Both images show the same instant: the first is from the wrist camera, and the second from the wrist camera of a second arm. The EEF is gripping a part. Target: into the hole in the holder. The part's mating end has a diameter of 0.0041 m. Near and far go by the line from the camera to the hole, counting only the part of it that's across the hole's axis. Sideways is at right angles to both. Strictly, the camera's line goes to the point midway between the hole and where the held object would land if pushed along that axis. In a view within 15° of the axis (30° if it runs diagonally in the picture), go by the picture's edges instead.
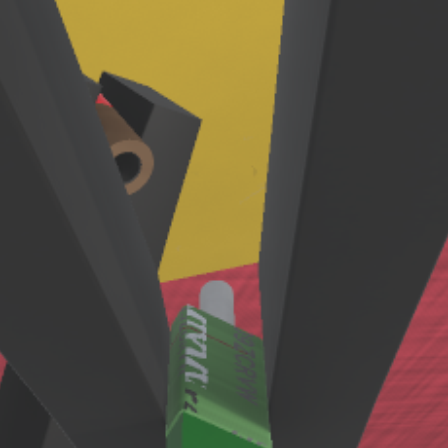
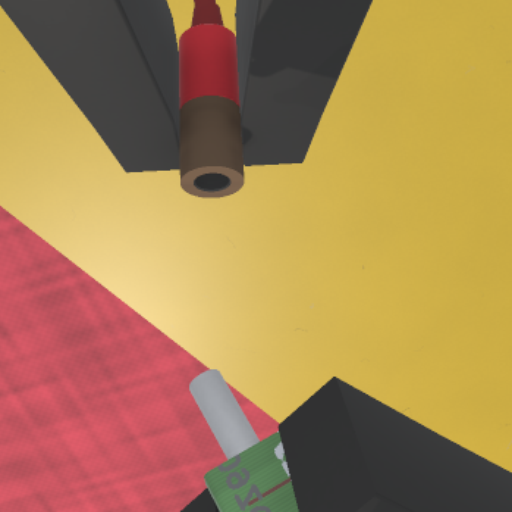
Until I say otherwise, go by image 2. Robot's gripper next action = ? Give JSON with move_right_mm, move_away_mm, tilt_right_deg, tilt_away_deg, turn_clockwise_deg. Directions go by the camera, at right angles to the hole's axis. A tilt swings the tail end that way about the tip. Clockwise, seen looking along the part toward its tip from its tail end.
{"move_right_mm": 1.7, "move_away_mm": 2.2, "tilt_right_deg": -27, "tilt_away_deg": 7, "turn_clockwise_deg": 0}

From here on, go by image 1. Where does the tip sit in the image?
(216, 294)

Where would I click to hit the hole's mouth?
(124, 168)

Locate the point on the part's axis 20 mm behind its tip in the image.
(218, 381)

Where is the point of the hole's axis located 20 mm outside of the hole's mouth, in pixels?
(188, 244)

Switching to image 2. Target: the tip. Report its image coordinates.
(203, 379)

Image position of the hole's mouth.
(212, 182)

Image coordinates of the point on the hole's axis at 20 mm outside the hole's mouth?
(216, 325)

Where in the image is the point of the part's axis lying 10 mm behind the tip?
(246, 454)

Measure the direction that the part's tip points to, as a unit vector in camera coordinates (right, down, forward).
[-0.48, -0.66, 0.58]

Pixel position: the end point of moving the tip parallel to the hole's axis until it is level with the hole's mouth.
(199, 174)

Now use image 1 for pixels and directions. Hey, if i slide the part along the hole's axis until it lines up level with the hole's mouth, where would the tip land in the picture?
(126, 185)

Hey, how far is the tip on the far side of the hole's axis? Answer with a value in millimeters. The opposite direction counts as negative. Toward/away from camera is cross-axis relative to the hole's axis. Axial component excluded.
2

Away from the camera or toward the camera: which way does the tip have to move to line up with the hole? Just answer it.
Toward
